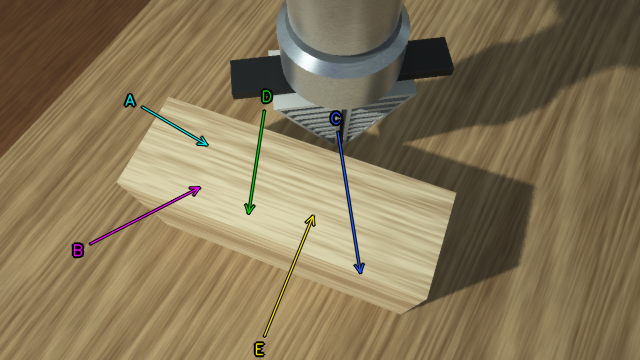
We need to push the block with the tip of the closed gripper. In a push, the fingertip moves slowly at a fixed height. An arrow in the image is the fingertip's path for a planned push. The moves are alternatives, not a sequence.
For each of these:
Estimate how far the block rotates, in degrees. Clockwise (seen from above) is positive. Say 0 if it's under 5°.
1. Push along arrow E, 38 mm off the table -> -28
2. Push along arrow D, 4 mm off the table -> -33
